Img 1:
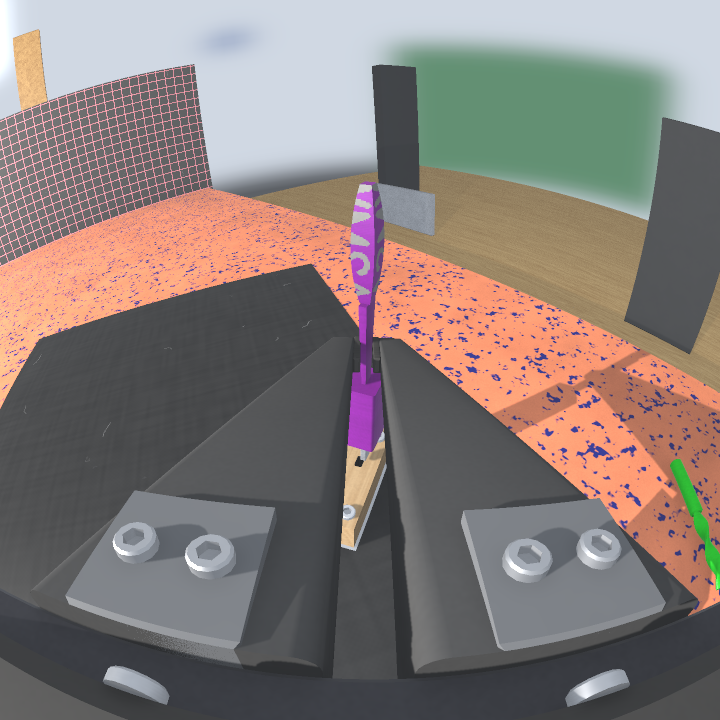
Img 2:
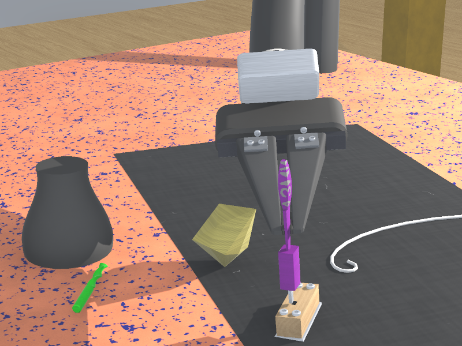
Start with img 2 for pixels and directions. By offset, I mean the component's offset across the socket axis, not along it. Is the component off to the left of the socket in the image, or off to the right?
It's off to the left.
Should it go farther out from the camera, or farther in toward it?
Farther out from the camera, 1 mm.
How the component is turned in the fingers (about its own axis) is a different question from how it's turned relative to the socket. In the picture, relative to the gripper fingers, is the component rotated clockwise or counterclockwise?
It's rotated clockwise.
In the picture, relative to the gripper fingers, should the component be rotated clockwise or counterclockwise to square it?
It should be rotated counterclockwise.
